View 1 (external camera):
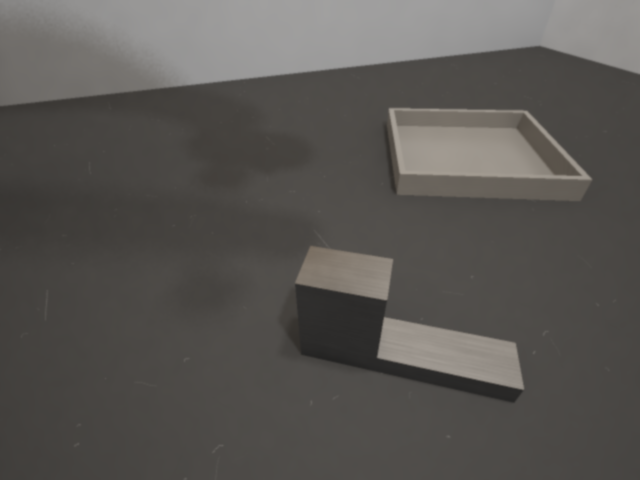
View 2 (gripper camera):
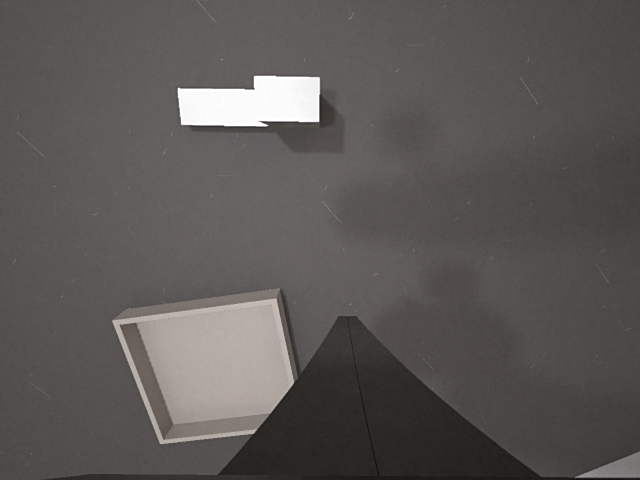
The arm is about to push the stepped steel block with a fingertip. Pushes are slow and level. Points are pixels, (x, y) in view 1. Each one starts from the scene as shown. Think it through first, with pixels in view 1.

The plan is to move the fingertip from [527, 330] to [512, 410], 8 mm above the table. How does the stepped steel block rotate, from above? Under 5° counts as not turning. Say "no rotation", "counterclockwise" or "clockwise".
Center of mass: [372, 323]
Looking along the push, its line passes 89 mm left of the center of mass.
Pushing on the left turns it clockwise.
Answer: clockwise

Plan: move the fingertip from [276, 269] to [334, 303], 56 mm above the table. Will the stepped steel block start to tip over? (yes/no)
Center of mass: [372, 323]
The push is 56 mm up, and the edge of the base is 36 mm past the center of mass.
Tipping takes table friction over about 0.6, and most tables have less.
Answer: no

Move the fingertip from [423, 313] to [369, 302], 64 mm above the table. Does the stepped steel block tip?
Center of mass: [372, 323]
The push is 64 mm up, and the edge of the base is 44 mm past the center of mass.
Tipping takes table friction over about 0.7, and most tables have less.
Answer: No.
